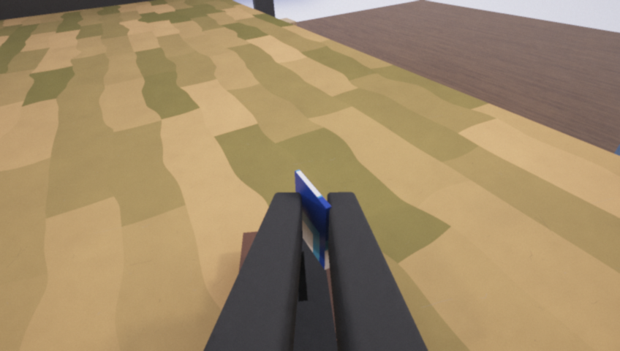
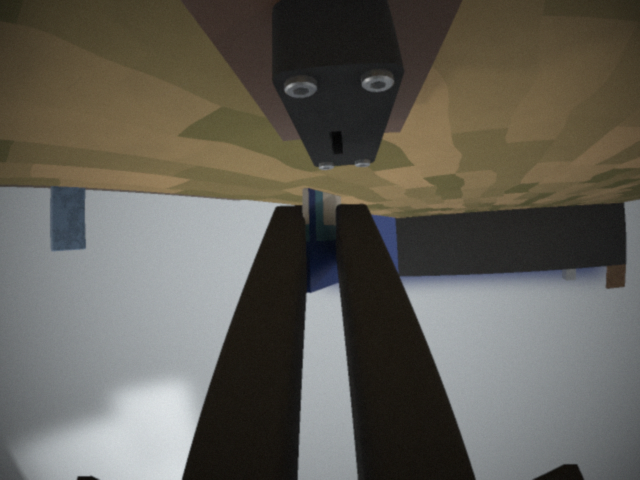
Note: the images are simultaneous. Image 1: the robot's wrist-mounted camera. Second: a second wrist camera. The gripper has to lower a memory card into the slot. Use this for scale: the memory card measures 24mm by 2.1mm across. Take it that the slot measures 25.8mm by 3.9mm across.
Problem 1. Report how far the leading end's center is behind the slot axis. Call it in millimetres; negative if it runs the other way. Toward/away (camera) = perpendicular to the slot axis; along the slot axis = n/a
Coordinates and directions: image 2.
0.2
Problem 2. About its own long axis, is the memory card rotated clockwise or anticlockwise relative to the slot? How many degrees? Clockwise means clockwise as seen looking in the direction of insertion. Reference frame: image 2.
23° anticlockwise
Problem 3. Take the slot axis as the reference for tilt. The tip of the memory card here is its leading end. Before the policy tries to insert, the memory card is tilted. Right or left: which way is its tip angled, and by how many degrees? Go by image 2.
Right, 2 degrees
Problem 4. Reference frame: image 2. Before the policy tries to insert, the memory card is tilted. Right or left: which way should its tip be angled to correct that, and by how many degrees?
Left, 2 degrees
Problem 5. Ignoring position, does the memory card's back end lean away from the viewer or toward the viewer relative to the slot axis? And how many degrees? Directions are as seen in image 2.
0°
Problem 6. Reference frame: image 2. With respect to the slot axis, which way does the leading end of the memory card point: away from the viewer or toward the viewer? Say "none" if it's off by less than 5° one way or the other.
none
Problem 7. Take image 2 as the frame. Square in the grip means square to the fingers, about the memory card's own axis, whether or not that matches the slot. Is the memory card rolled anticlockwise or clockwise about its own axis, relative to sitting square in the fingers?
anticlockwise
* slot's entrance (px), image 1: (301,274)
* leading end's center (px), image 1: (312,248)
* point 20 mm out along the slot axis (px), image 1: (297,243)
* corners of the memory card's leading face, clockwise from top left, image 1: (297,230), (301,228), (329,268), (324,270)
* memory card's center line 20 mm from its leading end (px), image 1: (312,212)
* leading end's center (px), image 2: (323,192)
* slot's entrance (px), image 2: (337,144)
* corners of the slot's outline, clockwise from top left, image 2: (329,132), (341,131), (343,154), (333,154)
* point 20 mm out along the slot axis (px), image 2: (341,200)
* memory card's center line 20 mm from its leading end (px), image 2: (325,251)
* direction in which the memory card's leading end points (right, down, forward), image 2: [-0.02, -1.00, -0.01]
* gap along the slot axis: 16.7 mm
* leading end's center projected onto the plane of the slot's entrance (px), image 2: (320,145)
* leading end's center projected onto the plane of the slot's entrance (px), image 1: (314,273)
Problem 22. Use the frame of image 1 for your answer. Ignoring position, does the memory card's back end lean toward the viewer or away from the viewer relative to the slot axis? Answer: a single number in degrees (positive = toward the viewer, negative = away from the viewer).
0
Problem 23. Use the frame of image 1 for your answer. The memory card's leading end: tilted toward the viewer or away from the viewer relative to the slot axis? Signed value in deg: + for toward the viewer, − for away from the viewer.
0
